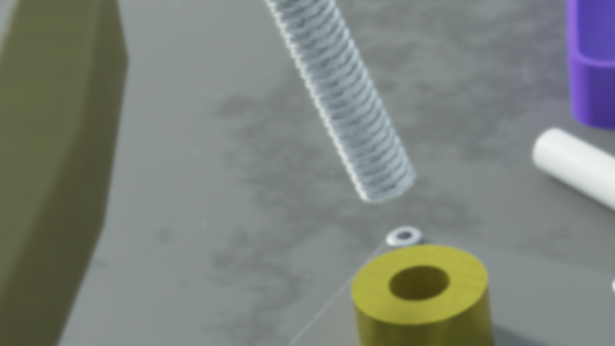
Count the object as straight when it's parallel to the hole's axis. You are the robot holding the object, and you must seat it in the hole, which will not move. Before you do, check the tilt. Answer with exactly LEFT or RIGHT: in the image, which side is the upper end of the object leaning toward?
LEFT
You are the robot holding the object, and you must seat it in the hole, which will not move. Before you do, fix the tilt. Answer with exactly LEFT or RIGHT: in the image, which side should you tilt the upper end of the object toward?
RIGHT
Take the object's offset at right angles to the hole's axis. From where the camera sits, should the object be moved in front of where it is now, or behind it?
in front
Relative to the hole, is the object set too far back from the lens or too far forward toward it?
Too far back from the lens, 9.9 mm.
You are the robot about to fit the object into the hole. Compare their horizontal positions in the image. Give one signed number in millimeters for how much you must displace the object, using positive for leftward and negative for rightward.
-2.9 mm
